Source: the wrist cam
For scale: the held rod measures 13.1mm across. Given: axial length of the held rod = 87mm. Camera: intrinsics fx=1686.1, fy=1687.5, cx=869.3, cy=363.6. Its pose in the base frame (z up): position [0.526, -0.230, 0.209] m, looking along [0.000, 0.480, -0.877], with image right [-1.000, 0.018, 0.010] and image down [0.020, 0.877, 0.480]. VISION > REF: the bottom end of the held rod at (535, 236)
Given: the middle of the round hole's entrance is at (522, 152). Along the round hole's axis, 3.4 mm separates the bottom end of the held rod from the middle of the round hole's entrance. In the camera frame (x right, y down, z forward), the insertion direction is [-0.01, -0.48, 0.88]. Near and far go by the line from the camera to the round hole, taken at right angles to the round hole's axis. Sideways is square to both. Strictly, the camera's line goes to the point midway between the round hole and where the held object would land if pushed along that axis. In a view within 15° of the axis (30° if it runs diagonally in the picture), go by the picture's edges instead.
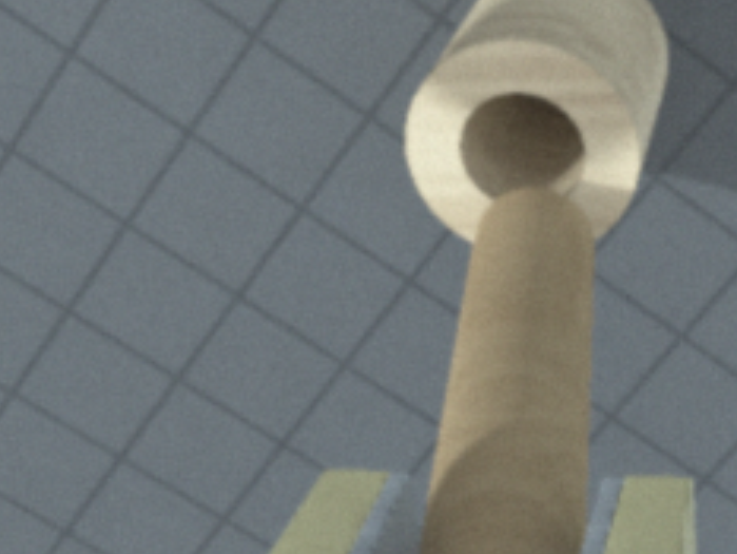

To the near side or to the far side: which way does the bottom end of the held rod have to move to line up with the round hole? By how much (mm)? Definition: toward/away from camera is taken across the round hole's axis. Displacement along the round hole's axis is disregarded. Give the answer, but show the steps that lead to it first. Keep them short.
Tip at (535, 236), round hole at (522, 152)
Gap along the axis ≈ 3.4 mm
Pushed straight in, it lands at (540, 223)
Its miss has a component of 58.5 px to the far side
Scale that way ≈ 8.09 px/mm
Offset = 58.5 / 8.09 = 7.2 mm
Answer: near side, 7.2 mm
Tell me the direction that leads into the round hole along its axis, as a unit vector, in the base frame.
[0.00, 0.00, -1.00]
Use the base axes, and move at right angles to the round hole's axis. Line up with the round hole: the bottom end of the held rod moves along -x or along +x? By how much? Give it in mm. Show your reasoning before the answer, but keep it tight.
Move right ≈ -4.9 mm, along [-0.89, 0.46, 0.00]
Move to the far side ≈ -7.2 mm, along [0.46, 0.89, 0.00]
x: -4.9 × -0.89 + -7.2 × 0.46 = 1.0 mm
Answer: +x, 1.0 mm
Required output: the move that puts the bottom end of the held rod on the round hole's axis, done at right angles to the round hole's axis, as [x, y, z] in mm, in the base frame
[1.0, -8.6, 0.0]
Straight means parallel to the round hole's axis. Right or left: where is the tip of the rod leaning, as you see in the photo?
left
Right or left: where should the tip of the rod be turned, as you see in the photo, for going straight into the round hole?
right
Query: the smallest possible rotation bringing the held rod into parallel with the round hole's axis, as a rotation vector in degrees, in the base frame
[0, 7, 0]
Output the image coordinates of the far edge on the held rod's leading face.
(520, 272)
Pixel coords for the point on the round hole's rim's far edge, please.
(500, 204)
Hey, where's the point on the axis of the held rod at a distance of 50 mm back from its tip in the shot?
(510, 478)
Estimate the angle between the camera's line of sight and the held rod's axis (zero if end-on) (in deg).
25°
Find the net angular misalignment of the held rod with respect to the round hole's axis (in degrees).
7°
